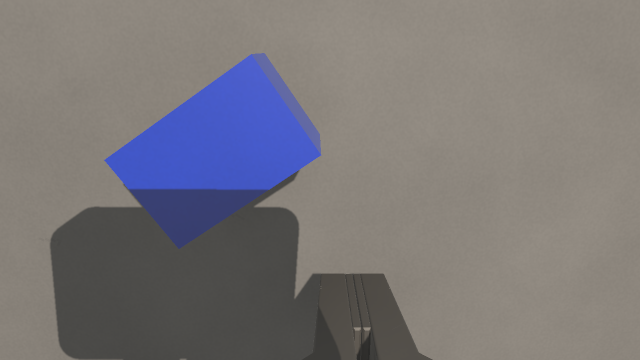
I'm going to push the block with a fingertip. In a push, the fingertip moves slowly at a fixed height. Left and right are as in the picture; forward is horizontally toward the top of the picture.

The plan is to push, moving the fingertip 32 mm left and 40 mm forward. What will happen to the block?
It slides, and turns clockwise by about 35° (seen from above).

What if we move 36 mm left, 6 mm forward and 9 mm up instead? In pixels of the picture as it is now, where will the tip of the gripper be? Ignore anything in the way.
(198, 316)

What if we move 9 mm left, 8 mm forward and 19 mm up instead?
(316, 334)
